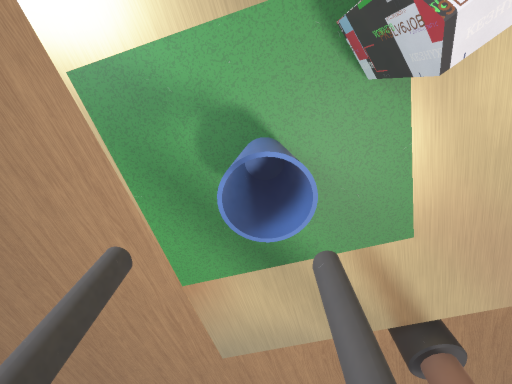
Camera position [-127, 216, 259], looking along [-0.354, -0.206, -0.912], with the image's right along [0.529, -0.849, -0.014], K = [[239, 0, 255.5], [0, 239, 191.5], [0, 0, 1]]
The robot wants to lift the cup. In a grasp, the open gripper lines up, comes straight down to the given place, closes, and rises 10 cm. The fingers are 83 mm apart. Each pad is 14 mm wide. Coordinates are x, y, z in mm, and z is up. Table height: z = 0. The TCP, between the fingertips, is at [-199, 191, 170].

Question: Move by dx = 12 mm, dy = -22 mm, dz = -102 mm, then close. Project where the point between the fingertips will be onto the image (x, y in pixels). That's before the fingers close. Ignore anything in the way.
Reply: [268, 181]

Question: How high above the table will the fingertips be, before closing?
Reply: 68 mm

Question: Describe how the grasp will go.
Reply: It's held firmly, and lifts cleanly.

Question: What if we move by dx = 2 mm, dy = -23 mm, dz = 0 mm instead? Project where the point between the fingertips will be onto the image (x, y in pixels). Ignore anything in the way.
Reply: [266, 277]

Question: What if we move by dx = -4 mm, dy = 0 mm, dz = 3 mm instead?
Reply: [217, 269]

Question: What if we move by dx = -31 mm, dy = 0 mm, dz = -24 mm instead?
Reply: [203, 266]

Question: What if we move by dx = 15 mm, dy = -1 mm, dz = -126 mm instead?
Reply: [250, 157]

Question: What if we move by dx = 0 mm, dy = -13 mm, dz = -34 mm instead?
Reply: [248, 230]

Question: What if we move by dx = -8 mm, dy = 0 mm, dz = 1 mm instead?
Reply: [213, 272]

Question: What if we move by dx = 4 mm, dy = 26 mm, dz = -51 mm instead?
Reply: [200, 182]
